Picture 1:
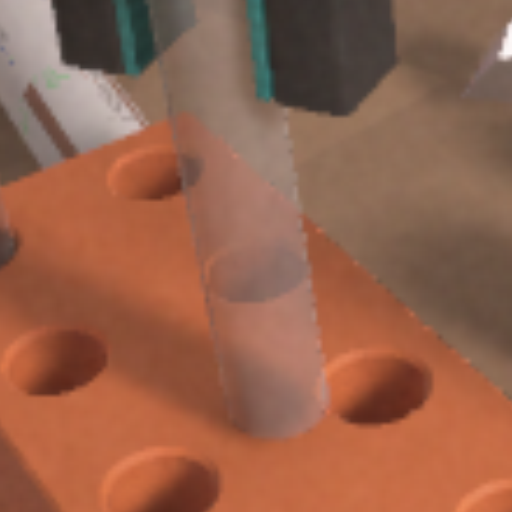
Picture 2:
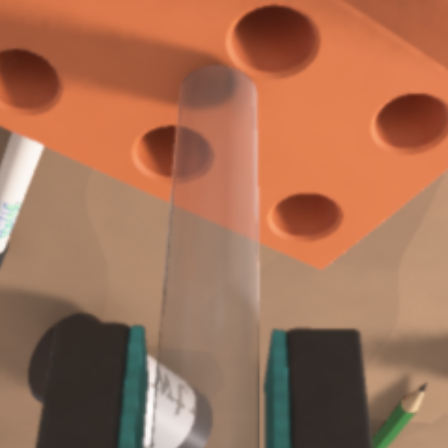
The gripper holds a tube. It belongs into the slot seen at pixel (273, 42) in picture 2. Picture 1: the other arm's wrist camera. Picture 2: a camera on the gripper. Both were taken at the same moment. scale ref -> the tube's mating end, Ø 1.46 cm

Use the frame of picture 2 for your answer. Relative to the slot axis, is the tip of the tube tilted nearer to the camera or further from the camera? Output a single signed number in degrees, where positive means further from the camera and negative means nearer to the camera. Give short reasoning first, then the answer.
If it were straight, the tube would be seen about 40° from end-on
It's seen about 41° from end-on
Its back end leans 41 - 40 = 1° further from the camera, so its tip points nearer to the camera
Answer: -1

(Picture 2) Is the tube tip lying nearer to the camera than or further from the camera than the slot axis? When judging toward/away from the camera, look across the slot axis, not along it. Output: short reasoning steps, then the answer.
Picture 2: tip at (218, 91), slot at (273, 42)
Picture 1: tip at (279, 408), slot at (374, 385)
Let g be the gap along the axis, d the offset away from picture 2's camera, and s the offset to the right in picture 2
s ≈ -10.5 mm
In picture 2 it looks 8.6 mm out along the axis: 0.59 g + 0.8 d + 0.05 s = 8.6
In picture 1 it looks -1.7 mm out along the axis: 0.76 g - 0.59 d - 0.29 s = -1.7
Solving: g = 1.7 mm, d = 10.2 mm
Answer: further

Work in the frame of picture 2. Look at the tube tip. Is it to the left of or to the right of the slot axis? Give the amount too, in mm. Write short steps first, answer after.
Tip at (218, 91), slot at (273, 42)
Gap along the axis ≈ 1.6 mm
Pushed straight in, it lands at (218, 86)
Its miss has a component of 55.8 px to the left
Scale that way ≈ 5.32 px/mm
Offset = 55.8 / 5.32 = 10.5 mm
Answer: 10.5 mm left
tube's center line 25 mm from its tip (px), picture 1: (254, 272)
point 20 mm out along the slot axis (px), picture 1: (362, 276)
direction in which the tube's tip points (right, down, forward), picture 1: [0.04, 0.75, 0.66]
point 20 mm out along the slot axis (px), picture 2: (277, 115)
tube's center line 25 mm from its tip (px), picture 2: (214, 190)
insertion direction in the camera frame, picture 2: [0.03, -0.72, 0.70]
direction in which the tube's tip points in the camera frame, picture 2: [0.04, -0.73, 0.68]
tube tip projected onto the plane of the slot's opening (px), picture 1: (280, 416)
